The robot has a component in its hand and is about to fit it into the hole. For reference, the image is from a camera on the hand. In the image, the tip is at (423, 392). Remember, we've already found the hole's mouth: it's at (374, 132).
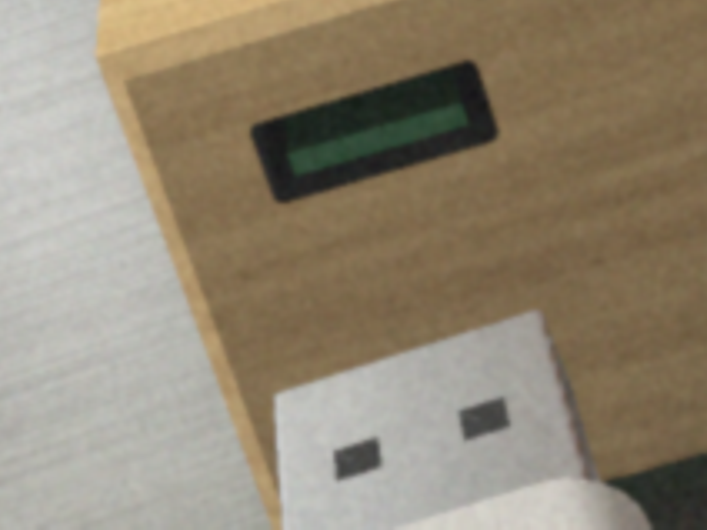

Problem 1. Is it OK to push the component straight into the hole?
No. Turn the component 2° clockwise, as seen from its rear end. Then guide it straight in.
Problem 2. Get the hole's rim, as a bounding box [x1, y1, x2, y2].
[246, 57, 502, 206]
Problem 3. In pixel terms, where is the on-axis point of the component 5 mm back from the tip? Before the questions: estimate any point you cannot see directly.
(437, 473)
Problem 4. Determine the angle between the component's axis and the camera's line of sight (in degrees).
37°
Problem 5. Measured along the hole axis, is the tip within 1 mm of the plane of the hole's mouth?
no
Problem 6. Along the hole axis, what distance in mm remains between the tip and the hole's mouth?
21 mm
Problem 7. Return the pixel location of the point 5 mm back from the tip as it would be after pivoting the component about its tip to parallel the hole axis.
(438, 473)
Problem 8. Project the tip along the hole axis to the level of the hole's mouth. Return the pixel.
(374, 131)
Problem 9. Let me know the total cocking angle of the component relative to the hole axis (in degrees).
0°
